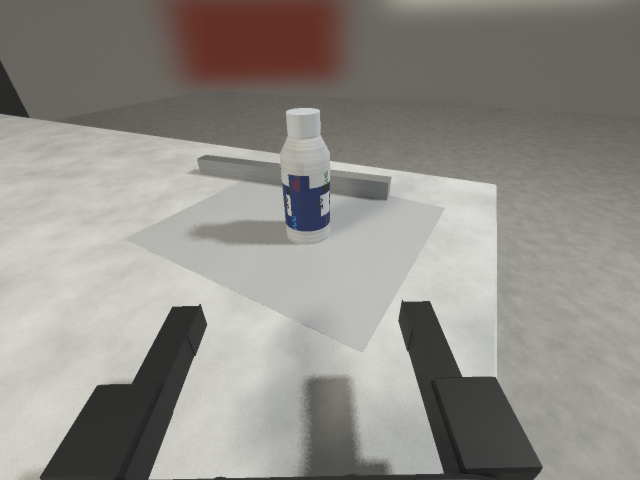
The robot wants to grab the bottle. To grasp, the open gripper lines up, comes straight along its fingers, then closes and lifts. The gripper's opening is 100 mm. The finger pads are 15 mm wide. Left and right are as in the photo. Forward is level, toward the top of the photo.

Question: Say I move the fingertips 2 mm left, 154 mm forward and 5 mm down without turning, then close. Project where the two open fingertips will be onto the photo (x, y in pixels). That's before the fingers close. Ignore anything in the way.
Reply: [255, 194] and [361, 192]

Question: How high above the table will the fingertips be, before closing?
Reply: 46 mm

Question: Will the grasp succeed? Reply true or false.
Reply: true
